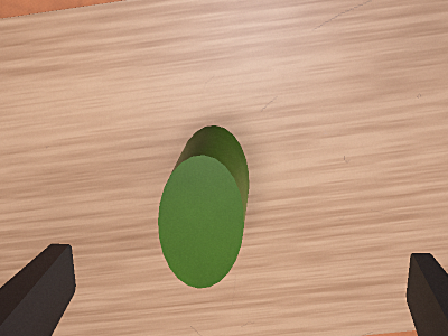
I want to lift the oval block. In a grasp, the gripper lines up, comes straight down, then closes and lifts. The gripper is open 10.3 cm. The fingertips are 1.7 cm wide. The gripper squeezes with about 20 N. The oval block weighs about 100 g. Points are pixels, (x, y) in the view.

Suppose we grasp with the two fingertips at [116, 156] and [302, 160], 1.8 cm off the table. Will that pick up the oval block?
Yes.
